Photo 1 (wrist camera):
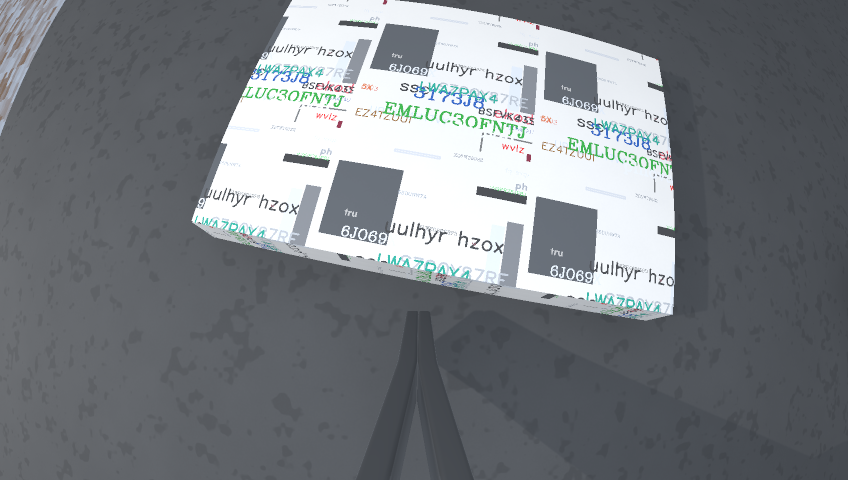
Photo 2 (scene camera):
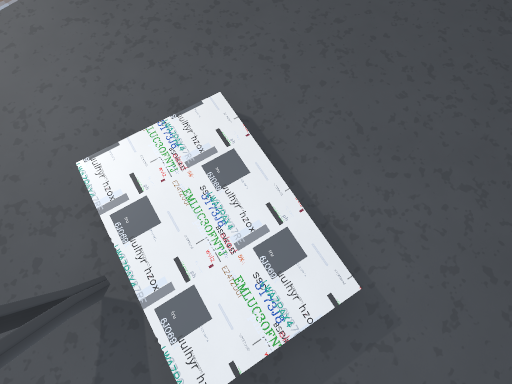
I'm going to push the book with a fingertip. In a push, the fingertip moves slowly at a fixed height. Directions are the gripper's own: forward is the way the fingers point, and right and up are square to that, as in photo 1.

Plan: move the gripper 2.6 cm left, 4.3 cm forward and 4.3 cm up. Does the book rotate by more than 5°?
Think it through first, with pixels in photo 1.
The push goes from (418, 333) to (358, 182).
In photo 1, it goes mostly up.
The center of mass is at (457, 128).
The push's line passes left of the center of mass.
Pushing up, left of the center of mass, turns it clockwise.
Answer: Yes

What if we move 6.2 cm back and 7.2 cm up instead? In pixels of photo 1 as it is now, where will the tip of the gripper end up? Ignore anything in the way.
(419, 245)
